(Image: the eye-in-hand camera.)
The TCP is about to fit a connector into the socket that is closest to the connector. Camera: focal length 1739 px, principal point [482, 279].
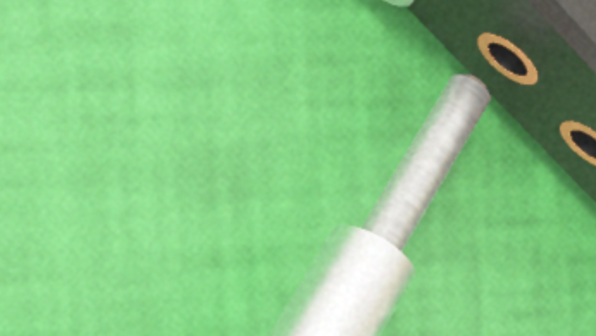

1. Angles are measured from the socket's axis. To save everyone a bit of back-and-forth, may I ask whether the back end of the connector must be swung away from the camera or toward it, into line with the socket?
Away
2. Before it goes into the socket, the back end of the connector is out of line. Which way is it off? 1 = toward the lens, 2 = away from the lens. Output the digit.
1
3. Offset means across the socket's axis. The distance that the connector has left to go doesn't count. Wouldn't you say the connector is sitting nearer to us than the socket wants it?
No
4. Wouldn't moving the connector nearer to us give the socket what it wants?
Yes
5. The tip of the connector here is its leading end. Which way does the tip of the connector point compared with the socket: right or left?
Left
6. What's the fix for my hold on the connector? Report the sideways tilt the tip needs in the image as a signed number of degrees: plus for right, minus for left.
7°
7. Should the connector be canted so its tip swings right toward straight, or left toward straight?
Right
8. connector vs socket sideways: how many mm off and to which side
1.0 mm, left
